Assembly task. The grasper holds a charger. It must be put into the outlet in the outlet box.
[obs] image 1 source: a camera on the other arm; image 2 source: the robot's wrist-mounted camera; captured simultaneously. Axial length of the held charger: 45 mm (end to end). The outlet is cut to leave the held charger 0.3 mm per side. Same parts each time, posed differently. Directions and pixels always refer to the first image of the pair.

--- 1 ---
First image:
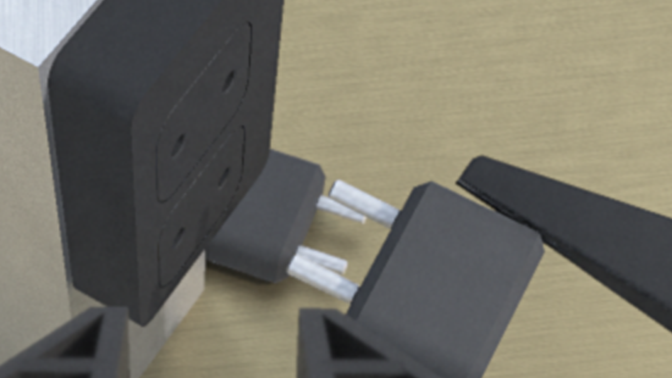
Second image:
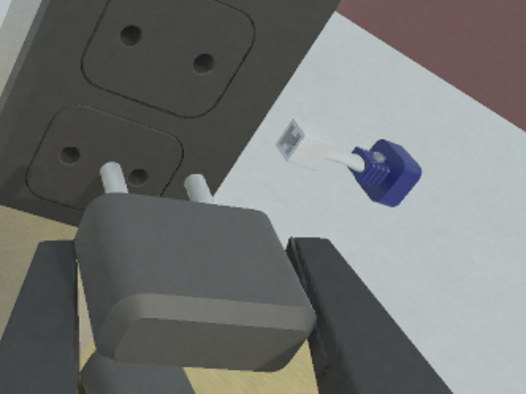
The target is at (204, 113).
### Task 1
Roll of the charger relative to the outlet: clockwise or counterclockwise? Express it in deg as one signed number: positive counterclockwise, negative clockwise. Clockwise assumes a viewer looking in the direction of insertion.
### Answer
+9
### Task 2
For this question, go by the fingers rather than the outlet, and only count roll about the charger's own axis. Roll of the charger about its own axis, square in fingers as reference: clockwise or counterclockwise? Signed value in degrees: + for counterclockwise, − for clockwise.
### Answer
-16
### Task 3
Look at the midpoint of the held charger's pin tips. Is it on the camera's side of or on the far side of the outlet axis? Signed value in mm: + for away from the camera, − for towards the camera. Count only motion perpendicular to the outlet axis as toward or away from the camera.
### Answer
+14
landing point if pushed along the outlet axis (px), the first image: (201, 166)

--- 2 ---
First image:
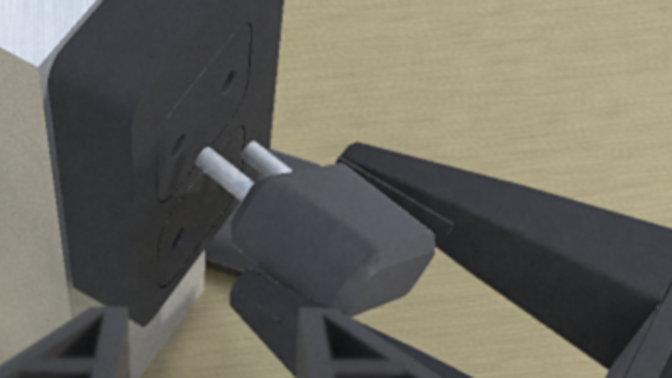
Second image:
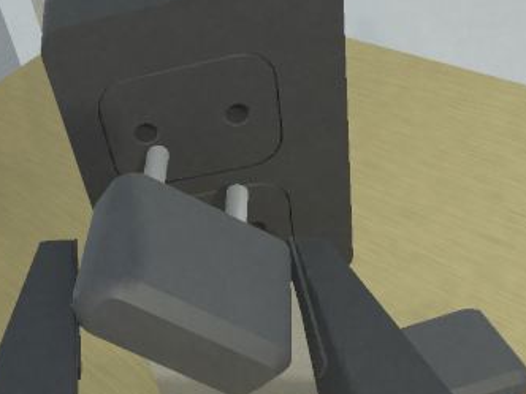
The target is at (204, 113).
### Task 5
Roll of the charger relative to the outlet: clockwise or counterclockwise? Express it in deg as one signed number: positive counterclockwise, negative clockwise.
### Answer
-40
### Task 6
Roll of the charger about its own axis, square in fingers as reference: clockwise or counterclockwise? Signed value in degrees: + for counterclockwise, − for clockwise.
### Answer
-25
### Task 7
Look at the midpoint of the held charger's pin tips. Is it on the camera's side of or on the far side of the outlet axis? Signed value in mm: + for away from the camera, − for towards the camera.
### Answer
+7
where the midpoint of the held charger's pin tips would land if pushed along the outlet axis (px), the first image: (202, 140)

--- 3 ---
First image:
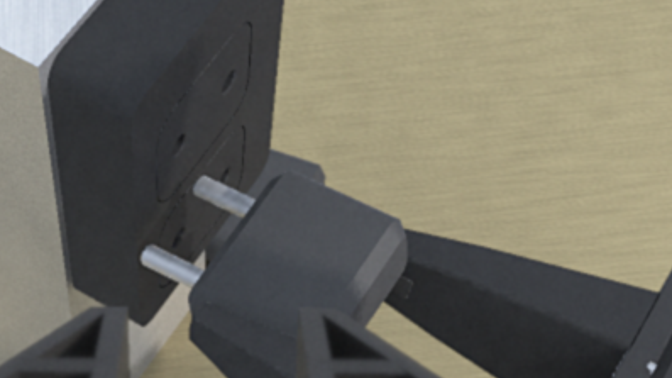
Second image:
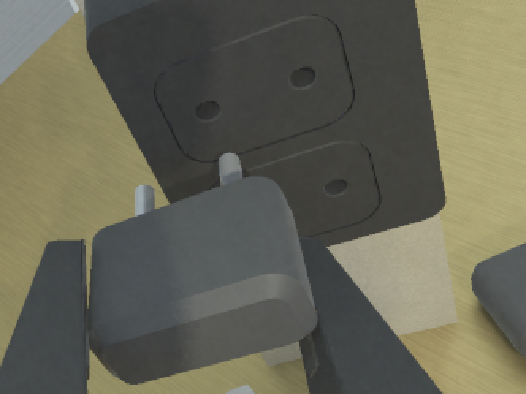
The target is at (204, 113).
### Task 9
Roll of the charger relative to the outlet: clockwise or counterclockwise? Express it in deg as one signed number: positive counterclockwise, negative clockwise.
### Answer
+4
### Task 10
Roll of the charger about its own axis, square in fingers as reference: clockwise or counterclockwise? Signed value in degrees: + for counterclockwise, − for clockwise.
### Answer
+29
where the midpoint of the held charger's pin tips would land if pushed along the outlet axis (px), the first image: (155, 209)

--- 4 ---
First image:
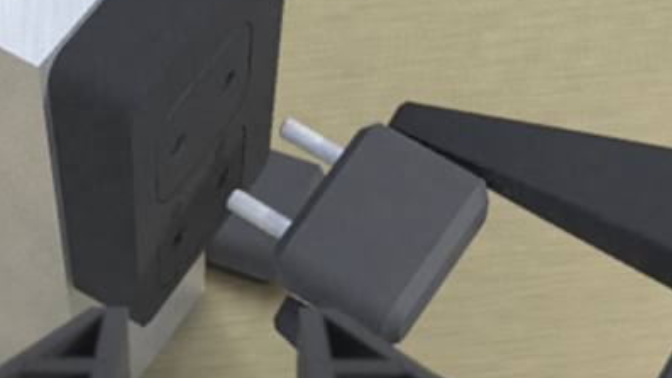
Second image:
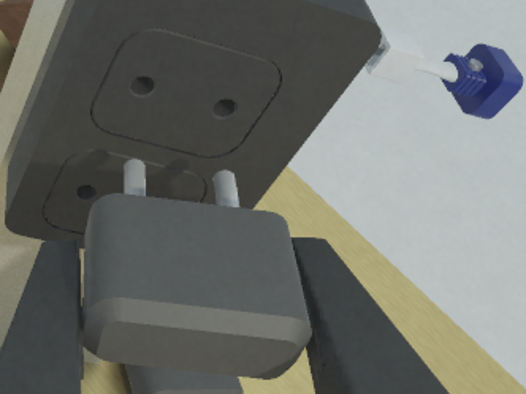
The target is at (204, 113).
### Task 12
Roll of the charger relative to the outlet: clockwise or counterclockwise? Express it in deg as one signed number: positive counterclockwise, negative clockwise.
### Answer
+12
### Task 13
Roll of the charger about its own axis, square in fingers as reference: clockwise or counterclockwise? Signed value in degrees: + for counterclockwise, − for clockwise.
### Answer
-7
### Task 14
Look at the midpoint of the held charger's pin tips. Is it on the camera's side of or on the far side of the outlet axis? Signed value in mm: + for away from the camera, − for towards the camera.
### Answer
+9
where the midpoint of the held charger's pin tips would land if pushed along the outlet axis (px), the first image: (208, 136)

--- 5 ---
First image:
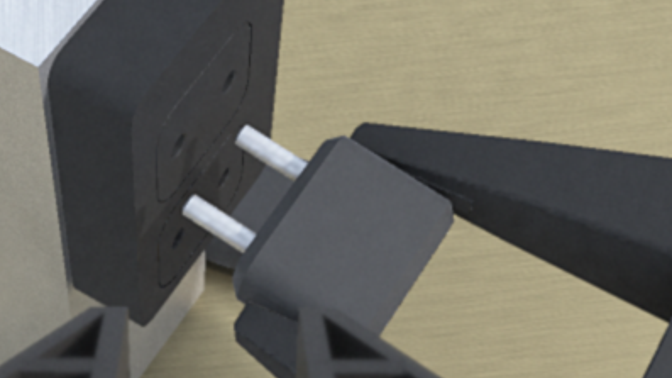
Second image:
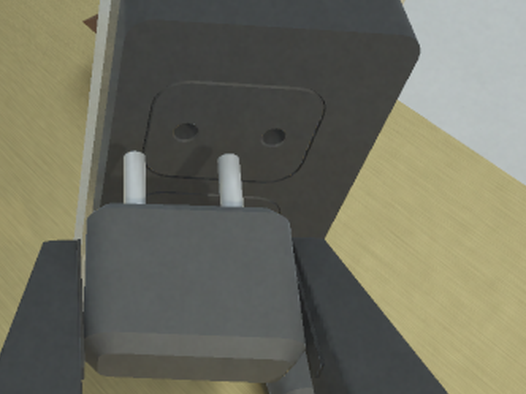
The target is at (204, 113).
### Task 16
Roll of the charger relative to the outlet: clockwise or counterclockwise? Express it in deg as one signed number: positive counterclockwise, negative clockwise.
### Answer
+3
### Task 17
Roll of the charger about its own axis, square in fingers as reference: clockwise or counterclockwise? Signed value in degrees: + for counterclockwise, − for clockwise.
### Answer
0
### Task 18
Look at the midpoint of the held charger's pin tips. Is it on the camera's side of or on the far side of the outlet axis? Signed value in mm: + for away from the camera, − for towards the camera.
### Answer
-8
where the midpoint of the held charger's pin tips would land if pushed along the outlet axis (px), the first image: (173, 146)

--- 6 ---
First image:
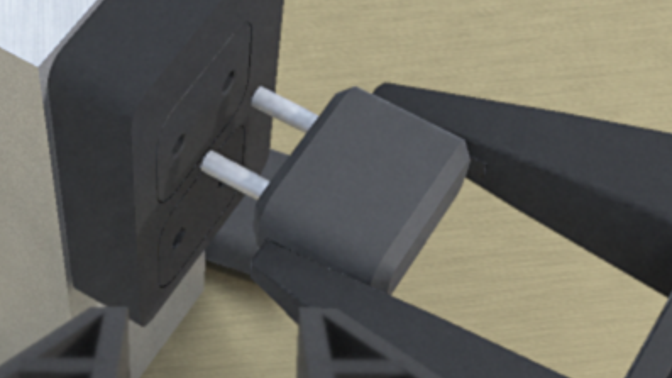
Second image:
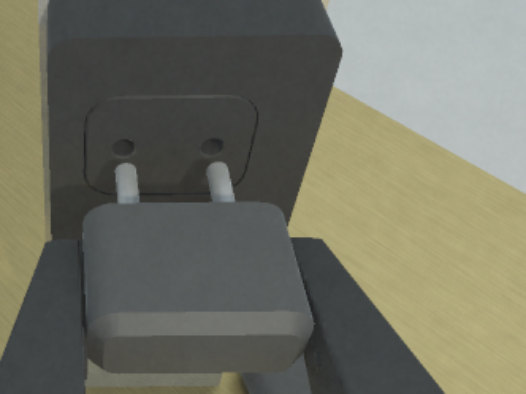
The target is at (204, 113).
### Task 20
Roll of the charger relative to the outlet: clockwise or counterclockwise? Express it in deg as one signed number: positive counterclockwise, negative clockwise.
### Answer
0
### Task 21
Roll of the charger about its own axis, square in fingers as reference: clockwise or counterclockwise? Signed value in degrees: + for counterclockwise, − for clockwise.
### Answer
0
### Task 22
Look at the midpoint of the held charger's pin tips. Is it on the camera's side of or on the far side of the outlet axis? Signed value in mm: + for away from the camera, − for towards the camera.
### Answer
0
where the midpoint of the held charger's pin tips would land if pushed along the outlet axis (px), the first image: (204, 113)
